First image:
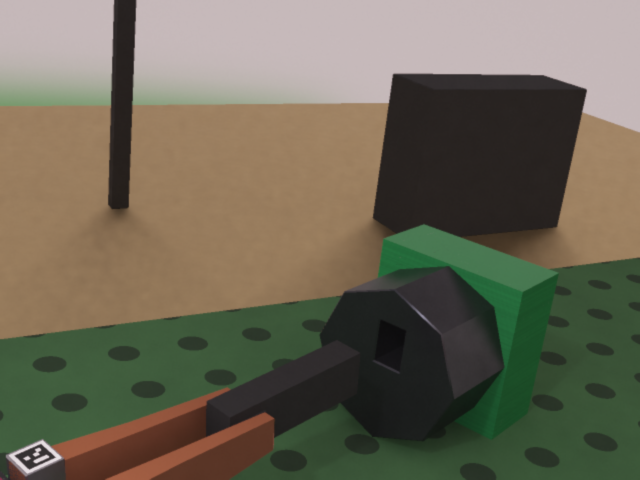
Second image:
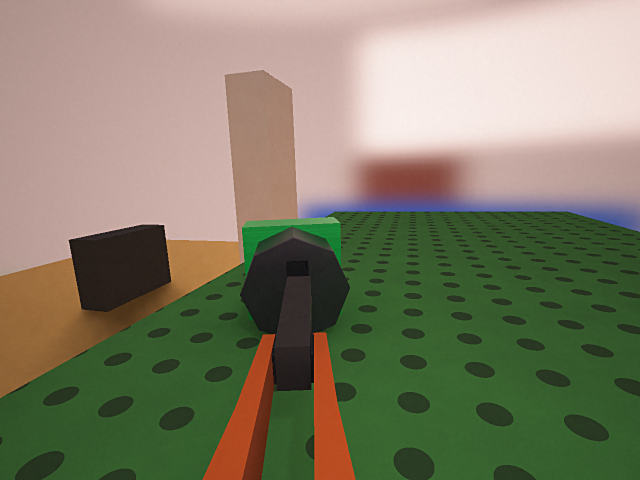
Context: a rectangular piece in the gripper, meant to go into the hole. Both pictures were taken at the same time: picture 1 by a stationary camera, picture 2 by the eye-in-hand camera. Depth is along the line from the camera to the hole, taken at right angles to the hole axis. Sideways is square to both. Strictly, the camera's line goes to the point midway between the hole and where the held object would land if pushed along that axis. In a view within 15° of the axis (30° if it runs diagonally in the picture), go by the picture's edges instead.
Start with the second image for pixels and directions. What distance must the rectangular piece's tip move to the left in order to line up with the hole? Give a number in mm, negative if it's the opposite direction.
-0.2
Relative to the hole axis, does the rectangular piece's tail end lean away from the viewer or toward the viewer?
Away
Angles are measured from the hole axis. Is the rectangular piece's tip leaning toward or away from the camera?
It's leaning toward the camera.
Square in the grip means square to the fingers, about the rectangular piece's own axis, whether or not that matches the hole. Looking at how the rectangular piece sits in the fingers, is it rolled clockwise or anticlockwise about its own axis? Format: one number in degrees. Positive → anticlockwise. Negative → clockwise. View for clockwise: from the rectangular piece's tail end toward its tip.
0
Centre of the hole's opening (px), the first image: (389, 346)
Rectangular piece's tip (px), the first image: (346, 366)
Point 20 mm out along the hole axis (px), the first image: (367, 357)
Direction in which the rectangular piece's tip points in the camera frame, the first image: [0.70, -0.26, 0.66]
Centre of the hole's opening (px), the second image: (297, 276)
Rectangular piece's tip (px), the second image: (299, 292)
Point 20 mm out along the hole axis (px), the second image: (298, 284)
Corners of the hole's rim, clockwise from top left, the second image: (286, 262), (307, 261), (308, 290), (288, 291)
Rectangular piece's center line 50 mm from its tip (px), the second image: (296, 328)
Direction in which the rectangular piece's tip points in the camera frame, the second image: [-0.02, -0.28, 0.96]
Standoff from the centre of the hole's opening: 37.2 mm
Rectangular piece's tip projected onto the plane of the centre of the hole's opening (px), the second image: (297, 276)
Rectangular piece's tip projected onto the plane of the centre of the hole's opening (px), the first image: (388, 345)
